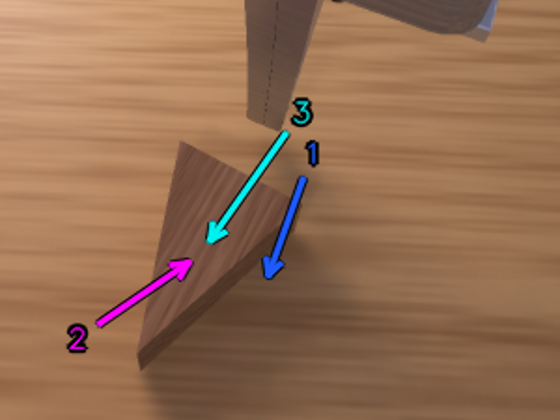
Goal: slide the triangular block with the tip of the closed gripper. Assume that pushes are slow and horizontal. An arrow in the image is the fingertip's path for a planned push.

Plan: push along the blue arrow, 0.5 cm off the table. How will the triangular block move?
It slides, and turns clockwise by about 30° (seen from above).
